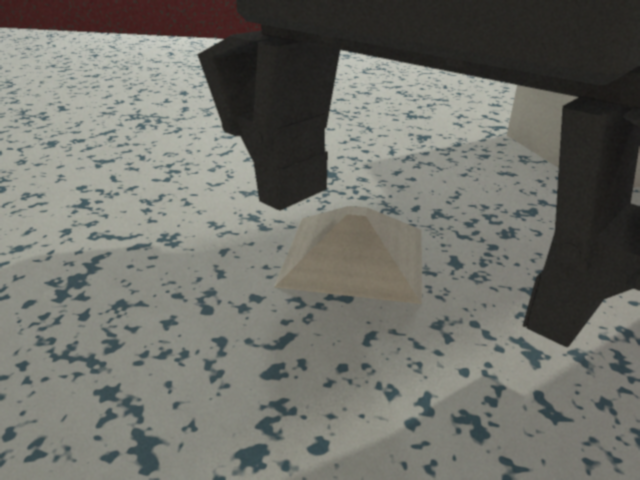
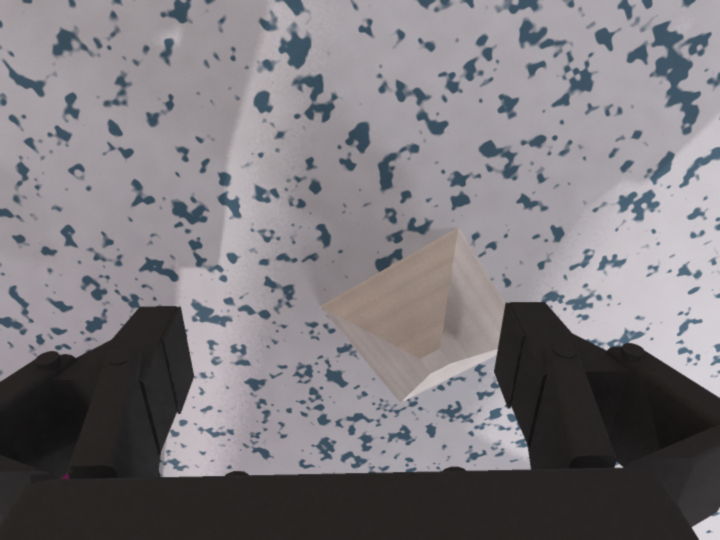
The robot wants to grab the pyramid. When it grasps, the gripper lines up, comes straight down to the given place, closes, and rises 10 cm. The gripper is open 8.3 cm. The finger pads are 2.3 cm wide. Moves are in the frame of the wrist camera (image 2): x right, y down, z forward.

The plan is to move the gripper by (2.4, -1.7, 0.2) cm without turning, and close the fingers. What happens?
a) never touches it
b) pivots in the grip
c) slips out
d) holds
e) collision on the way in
c
